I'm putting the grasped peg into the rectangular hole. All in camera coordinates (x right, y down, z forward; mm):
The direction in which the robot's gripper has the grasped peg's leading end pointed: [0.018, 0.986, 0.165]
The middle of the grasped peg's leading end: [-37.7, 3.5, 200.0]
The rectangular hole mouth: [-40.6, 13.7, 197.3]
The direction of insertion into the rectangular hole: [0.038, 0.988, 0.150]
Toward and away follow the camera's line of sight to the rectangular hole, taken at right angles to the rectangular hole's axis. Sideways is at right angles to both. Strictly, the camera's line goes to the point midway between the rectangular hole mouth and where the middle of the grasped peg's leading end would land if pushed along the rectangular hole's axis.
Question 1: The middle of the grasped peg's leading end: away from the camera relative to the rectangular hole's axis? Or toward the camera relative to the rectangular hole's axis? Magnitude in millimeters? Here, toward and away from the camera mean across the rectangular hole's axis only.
3.5 mm away
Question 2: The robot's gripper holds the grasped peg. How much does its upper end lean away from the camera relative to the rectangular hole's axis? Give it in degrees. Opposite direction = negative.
-1
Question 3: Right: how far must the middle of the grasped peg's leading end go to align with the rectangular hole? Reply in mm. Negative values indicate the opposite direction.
-4.0
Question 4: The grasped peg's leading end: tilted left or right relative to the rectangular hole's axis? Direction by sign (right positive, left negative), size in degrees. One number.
-1
